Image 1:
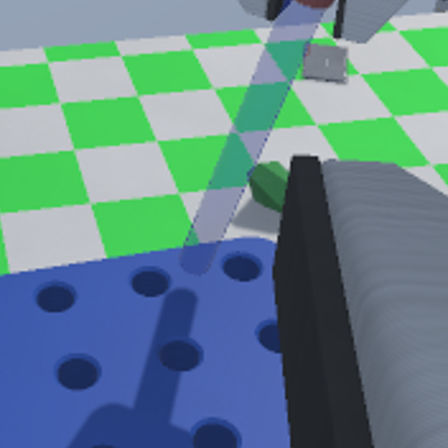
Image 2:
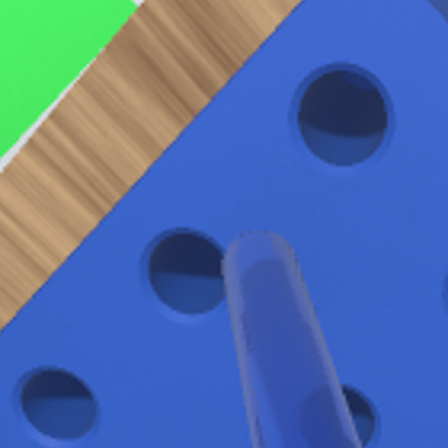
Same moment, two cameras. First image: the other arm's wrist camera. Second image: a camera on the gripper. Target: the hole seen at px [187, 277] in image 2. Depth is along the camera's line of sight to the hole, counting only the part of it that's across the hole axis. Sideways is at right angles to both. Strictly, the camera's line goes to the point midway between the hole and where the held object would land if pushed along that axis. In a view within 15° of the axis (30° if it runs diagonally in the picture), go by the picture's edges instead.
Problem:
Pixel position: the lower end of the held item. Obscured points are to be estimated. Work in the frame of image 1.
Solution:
(193, 263)
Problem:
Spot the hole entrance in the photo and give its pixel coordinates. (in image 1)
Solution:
(150, 281)
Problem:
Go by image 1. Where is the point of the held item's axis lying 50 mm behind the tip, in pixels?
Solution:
(257, 115)
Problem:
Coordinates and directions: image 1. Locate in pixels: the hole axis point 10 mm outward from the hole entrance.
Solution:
(151, 251)
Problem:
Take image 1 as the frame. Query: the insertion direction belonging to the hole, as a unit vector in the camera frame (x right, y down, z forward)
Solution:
[-0.01, 0.81, 0.58]
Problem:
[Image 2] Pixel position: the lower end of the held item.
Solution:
(259, 265)
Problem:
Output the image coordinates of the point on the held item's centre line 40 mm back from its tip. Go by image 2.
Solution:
(299, 419)
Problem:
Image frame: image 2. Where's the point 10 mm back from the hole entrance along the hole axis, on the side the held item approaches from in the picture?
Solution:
(168, 307)
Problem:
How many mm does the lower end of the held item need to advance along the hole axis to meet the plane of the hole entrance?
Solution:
7.3 mm
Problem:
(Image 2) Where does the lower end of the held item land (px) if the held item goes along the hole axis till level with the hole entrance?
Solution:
(268, 244)
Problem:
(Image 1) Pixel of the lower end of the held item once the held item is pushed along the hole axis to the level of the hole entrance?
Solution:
(191, 285)
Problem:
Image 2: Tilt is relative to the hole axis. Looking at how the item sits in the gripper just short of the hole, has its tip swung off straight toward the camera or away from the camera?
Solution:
Its tip has swung 7° away from the camera.
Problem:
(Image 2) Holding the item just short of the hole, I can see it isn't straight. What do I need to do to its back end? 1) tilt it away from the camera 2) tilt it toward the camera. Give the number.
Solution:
1
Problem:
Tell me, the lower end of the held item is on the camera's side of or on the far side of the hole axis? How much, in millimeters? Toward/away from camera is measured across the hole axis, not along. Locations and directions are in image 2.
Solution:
Camera's side, 8.5 mm
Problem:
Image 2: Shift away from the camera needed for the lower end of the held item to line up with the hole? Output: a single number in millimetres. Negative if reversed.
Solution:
+8.5
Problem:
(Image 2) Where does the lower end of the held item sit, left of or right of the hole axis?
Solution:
Right
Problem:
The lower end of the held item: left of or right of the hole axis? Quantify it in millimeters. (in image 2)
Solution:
Right, 6.4 mm
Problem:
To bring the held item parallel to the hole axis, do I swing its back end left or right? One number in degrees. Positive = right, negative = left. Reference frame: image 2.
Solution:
-11
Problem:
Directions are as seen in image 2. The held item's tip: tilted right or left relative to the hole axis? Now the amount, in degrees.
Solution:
Left, 11°
